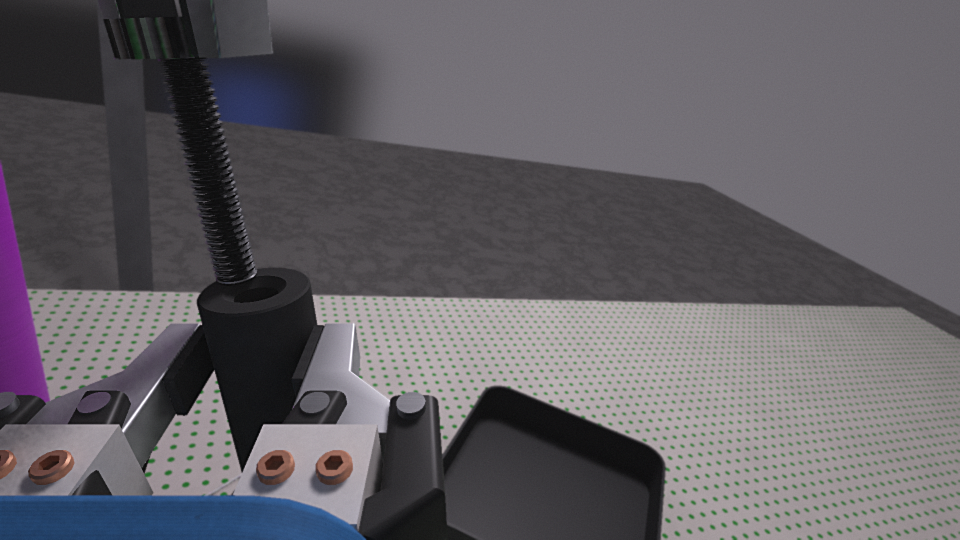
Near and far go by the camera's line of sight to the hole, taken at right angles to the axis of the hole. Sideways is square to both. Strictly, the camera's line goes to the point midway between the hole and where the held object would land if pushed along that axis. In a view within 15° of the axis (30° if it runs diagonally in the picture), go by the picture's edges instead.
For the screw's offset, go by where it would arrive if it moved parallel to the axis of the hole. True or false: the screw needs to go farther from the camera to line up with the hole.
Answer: False

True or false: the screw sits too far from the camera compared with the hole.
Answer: True

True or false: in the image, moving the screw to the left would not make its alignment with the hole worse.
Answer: False

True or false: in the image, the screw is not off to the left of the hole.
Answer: False

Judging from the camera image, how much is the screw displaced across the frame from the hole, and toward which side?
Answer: 2.7 mm toward the left
